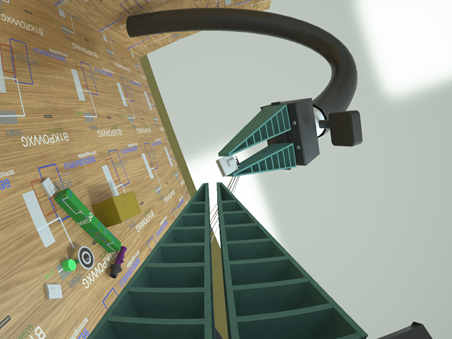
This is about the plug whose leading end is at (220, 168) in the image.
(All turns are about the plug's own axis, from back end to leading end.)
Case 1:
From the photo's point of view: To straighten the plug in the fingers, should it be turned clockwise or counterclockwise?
Clockwise
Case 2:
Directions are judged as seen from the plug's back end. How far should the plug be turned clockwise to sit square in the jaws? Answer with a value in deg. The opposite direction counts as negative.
-16
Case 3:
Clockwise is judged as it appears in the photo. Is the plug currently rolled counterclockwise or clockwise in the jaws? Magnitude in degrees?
16 degrees counterclockwise
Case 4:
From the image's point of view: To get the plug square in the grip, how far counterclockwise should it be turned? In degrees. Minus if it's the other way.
-16
